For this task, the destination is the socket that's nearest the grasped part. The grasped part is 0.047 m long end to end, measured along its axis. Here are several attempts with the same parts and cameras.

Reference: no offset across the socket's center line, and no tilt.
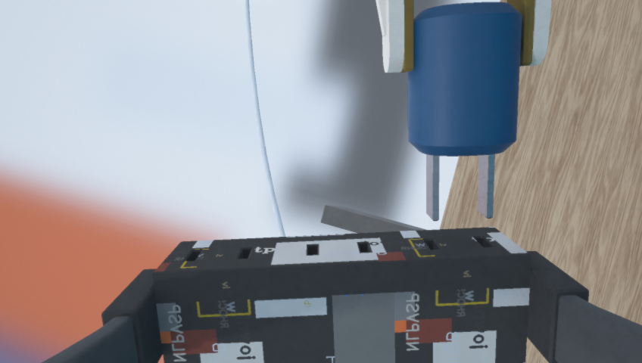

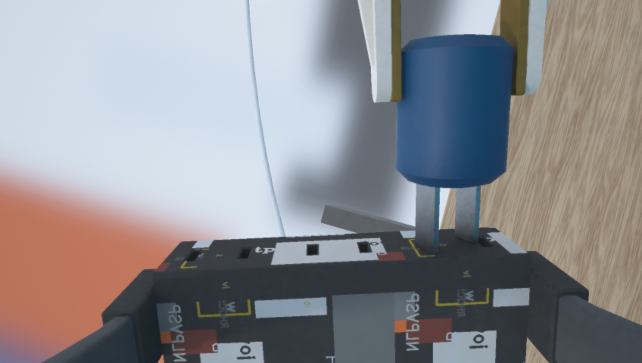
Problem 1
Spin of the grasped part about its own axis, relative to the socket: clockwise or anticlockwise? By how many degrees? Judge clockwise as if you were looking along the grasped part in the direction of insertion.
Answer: 28° anticlockwise
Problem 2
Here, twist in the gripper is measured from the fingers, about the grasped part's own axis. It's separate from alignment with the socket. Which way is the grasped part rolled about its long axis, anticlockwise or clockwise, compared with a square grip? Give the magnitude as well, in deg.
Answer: 28° anticlockwise
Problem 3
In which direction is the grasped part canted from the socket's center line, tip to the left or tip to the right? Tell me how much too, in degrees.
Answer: 1° left
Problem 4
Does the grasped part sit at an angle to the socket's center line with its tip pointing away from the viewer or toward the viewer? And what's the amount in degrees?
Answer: 0°
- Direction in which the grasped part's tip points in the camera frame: [0.02, 0.98, 0.20]
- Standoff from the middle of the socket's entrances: 0.3 mm
